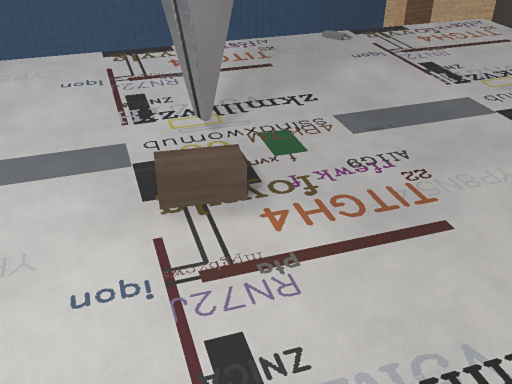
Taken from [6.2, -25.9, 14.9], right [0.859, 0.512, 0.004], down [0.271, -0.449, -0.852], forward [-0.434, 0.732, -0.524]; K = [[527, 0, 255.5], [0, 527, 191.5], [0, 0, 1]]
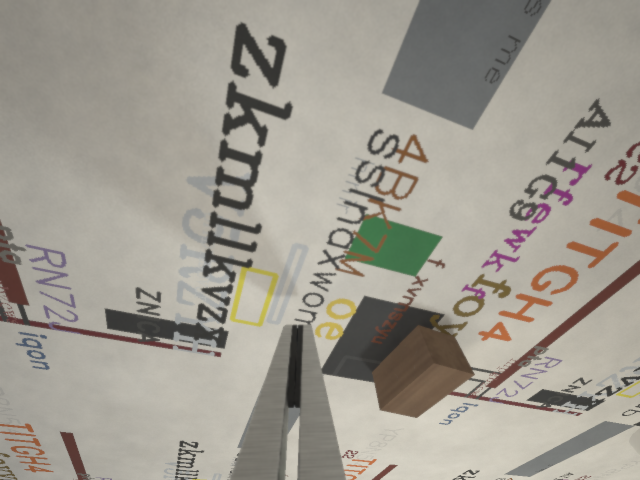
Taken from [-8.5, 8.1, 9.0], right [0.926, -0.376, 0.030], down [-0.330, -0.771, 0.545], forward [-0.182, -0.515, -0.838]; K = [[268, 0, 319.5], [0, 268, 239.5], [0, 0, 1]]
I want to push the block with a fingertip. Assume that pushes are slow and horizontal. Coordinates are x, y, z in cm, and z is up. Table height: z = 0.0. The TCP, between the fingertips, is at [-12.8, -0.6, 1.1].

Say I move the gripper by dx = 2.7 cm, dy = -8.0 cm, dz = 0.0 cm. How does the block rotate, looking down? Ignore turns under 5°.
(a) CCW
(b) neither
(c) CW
a
